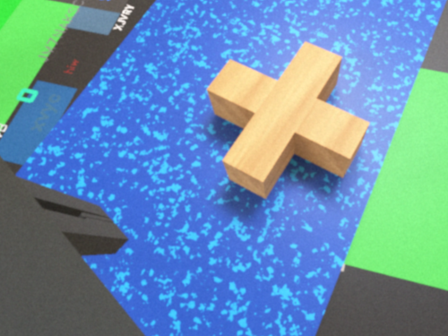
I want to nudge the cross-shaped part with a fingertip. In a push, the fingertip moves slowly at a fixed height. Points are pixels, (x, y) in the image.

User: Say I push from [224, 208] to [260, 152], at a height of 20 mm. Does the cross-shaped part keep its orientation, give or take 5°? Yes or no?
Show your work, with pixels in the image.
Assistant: In the image, it goes mostly up.
The center of mass is at [286, 118]. Projected to the push's height, it's at [286, 112].
The push's line passes through the center of mass.
Pushing up, through the center of mass, slides it with almost no turn.
Answer: Yes
